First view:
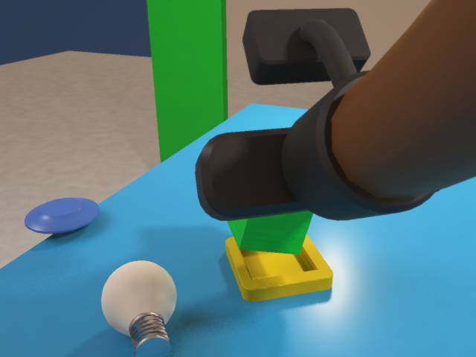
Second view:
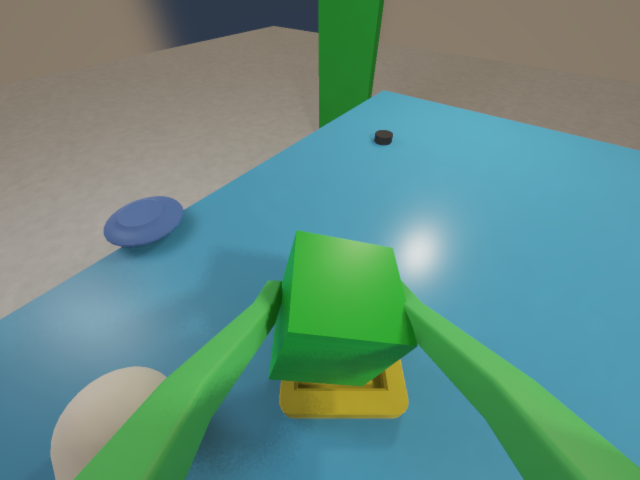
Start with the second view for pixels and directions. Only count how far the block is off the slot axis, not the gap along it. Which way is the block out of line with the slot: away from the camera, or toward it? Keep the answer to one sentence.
It is out of line toward the camera.
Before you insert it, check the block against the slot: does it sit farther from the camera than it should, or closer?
Closer
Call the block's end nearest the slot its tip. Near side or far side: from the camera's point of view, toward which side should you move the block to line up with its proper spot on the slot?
Far side
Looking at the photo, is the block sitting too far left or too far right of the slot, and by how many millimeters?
Too far left, 15.5 mm
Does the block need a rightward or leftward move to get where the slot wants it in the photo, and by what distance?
Rightward, 15.5 mm
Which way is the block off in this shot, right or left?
It's off to the left.
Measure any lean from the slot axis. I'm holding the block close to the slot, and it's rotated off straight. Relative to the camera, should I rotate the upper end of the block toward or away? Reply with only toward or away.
toward
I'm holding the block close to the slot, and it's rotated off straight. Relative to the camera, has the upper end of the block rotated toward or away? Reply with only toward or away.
away
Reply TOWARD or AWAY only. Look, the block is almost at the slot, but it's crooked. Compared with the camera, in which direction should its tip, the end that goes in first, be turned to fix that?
AWAY
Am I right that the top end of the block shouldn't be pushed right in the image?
Yes
